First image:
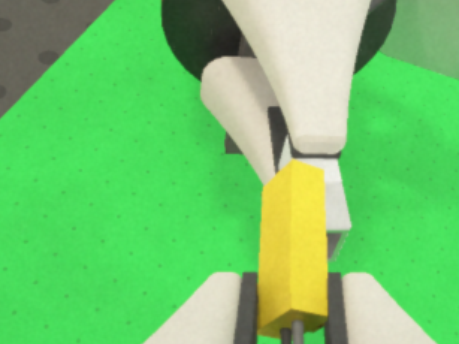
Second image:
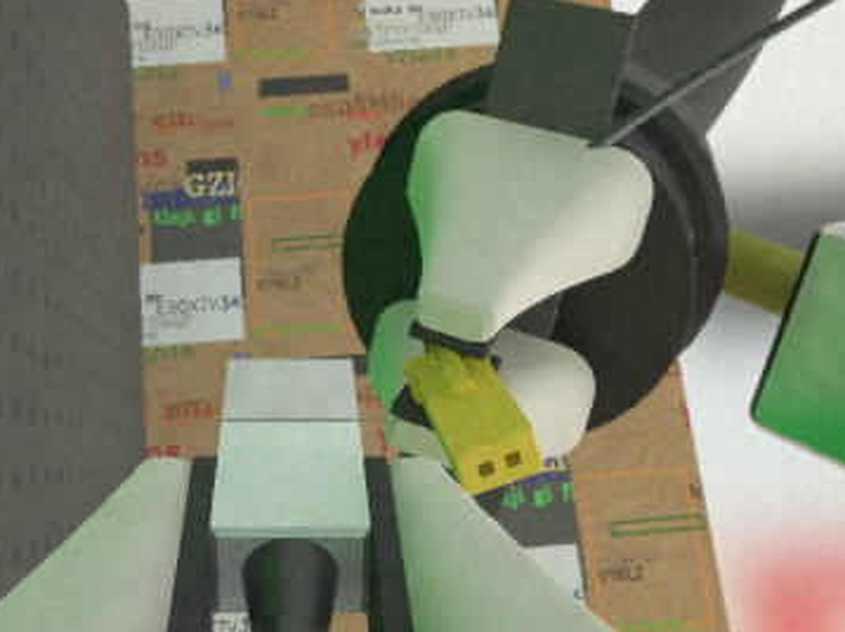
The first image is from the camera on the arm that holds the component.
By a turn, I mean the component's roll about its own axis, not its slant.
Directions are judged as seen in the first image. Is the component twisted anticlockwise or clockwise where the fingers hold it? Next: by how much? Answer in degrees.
29° clockwise
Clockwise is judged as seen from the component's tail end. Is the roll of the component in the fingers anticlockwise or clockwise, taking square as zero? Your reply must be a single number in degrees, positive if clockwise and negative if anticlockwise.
29
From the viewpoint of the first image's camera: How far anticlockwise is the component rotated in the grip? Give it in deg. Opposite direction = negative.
-29
